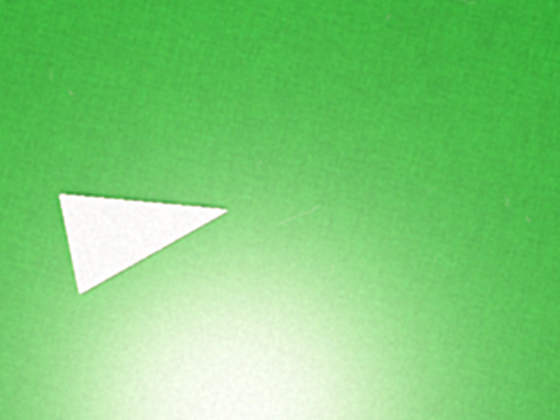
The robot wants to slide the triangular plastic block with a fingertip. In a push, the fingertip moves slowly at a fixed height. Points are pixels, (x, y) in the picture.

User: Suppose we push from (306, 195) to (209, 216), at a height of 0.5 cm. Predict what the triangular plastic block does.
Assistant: It slides along with almost no turn.
